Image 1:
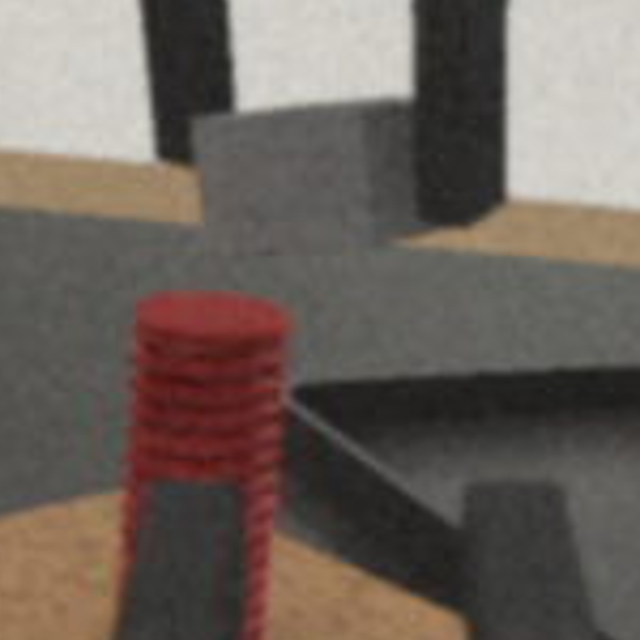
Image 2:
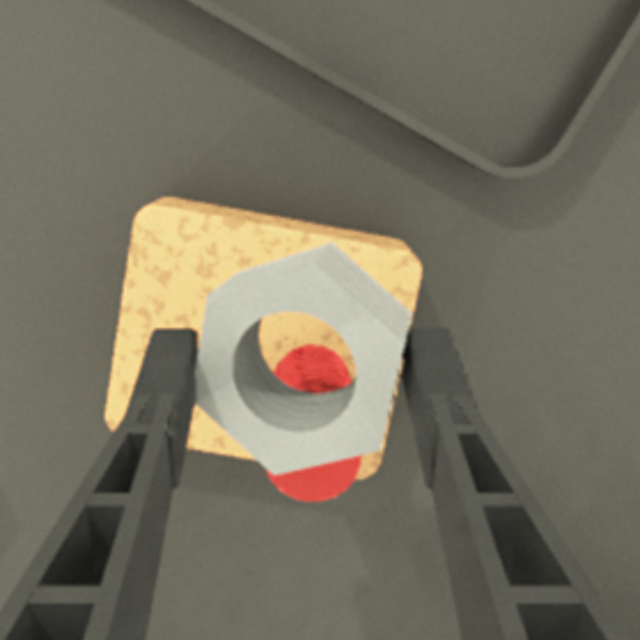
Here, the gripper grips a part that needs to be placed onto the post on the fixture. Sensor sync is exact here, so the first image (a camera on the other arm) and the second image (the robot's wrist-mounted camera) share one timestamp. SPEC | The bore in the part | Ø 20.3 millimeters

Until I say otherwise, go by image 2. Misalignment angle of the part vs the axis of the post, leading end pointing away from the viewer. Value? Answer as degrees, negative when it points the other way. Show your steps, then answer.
Leading end at [313, 340]
10 mm back along its center line: [302, 358]
If it were straight, that would be at [314, 356]
The difference has a component of 1.7 px away from the viewer
At about 5.73 px/mm, that's 1.7 / 5.73 = 0.3 mm
Its rear end leans asin(0.3 / 10) = 2° that way, so its leading end points toward the viewer
Final answer: -2
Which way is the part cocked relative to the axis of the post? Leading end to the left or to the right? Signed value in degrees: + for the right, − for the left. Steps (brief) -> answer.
Leading end at [313, 340]
10 mm back along its center line: [302, 358]
If it were straight, that would be at [314, 356]
The difference has a component of 12.0 px to the left
At about 5.96 px/mm, that's 12.0 / 5.96 = 2.0 mm
Its rear end leans asin(2.0 / 10) = 12° that way, so its leading end points to the right
Final answer: 12
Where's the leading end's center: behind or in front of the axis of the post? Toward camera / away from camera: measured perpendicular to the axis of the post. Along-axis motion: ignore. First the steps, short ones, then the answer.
Image 2: leading end at [313, 340], post at [312, 457]
Image 1: leading end at [334, 234], post at [212, 309]
Let g be the gap along the axis, d the offset away from image 2's camera, and s the offset to the right in image 2
s ≈ 0.6 mm
In image 2 it looks -20.4 mm out along the axis: 0.42 g + 0.91 d = -20.4
In image 1 it looks 11.1 mm out along the axis: 0.97 g - 0.2 d - 0.14 s = 11.1
Solving: g = 6.3 mm, d = -25.3 mm
Final answer: In front
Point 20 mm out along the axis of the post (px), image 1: [223, 146]
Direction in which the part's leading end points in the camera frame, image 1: [0.10, 0.98, 0.17]
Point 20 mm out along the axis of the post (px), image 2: [313, 507]
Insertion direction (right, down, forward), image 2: [0.02, -0.18, 0.98]
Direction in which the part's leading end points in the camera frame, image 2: [0.22, -0.21, 0.95]
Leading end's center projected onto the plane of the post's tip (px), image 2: [313, 330]
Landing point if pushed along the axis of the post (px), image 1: [330, 281]
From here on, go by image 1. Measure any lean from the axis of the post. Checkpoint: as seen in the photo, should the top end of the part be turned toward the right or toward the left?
right
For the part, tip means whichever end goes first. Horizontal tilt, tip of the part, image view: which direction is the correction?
Left
